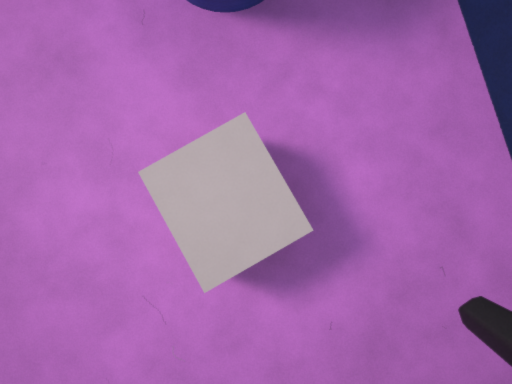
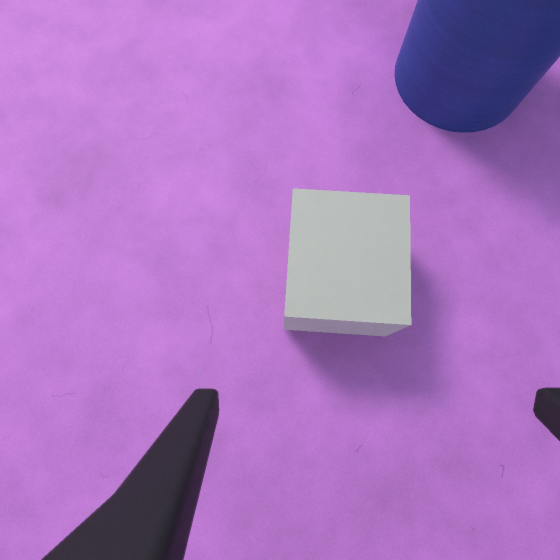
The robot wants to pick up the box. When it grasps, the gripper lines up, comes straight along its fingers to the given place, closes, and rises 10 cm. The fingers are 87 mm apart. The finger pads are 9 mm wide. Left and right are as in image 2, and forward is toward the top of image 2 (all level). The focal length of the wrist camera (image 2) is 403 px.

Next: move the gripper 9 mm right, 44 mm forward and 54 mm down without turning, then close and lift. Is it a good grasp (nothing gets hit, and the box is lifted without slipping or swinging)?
No
